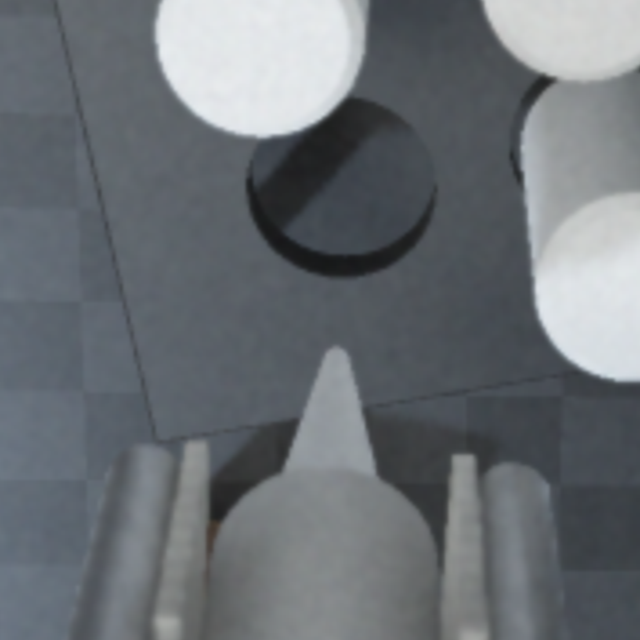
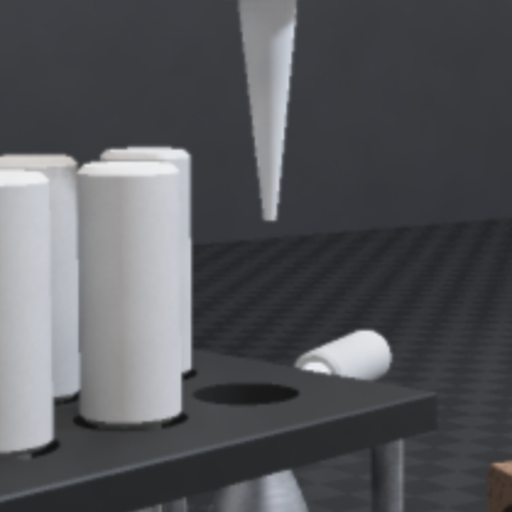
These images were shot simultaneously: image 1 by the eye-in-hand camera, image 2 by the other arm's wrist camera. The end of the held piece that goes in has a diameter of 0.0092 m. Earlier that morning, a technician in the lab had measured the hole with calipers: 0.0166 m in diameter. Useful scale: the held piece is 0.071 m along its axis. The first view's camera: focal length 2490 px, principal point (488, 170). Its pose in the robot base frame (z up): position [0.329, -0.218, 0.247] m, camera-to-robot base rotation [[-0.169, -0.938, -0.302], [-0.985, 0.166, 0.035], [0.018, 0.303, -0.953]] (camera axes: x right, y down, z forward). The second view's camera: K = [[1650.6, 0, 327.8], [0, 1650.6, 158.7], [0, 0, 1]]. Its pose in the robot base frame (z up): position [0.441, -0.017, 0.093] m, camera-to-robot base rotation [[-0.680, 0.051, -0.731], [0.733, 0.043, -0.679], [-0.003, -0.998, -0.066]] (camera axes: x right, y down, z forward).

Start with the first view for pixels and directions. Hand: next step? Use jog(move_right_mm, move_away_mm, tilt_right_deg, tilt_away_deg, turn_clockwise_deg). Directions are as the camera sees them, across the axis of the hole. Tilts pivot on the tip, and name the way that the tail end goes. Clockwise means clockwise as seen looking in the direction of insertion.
jog(-1.2, -5.0, -1, 0, 0)
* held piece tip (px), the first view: (336, 358)
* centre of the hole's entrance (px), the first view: (341, 188)
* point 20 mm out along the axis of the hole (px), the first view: (331, 267)
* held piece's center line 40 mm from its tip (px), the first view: (322, 605)
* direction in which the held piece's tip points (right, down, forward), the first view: [-0.04, -0.31, 0.95]
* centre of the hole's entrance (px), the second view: (246, 393)
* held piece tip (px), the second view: (269, 219)
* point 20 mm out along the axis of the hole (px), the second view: (245, 265)
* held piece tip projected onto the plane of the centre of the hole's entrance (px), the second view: (270, 388)
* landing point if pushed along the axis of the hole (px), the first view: (348, 243)
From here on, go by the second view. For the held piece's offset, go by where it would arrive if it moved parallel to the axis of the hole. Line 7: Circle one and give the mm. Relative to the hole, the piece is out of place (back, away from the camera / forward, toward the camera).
Back, away from the camera, 3.4 mm
